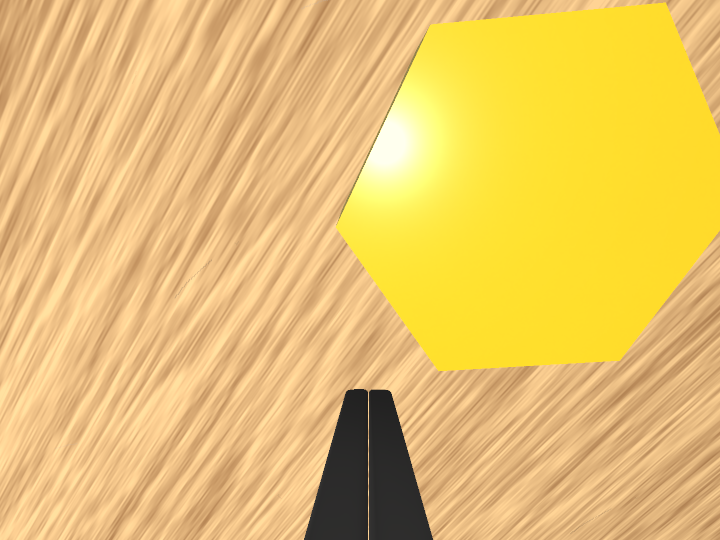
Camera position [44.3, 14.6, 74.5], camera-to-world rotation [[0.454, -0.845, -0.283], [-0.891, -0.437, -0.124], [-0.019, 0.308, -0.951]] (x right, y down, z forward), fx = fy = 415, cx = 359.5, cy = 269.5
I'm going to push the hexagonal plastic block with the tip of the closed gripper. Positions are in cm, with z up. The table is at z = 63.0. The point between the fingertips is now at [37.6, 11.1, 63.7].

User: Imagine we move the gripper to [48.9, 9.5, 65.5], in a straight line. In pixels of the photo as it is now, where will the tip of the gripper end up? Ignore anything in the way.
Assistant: [717, 39]

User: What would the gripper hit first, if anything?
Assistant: The hexagonal plastic block
